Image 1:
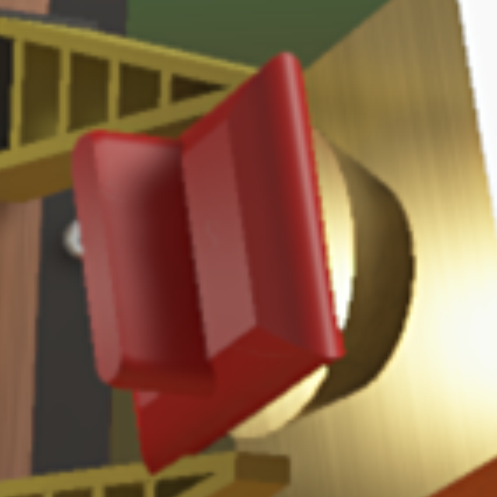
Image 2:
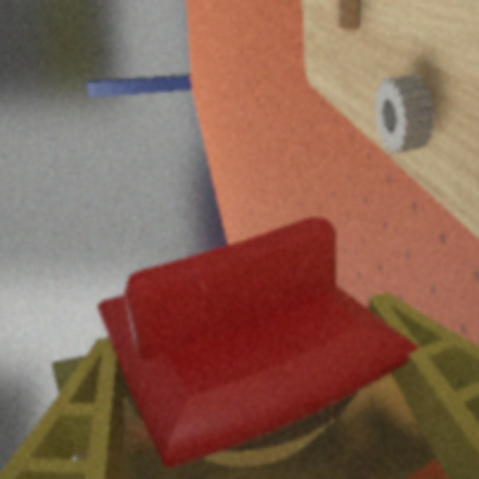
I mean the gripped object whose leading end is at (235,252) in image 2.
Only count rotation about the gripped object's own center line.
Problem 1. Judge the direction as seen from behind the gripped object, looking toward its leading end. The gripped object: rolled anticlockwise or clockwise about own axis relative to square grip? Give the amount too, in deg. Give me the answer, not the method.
clockwise, 17 degrees
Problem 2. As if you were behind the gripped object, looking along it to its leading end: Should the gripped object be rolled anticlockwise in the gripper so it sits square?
yes
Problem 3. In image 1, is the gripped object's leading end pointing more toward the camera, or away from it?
toward
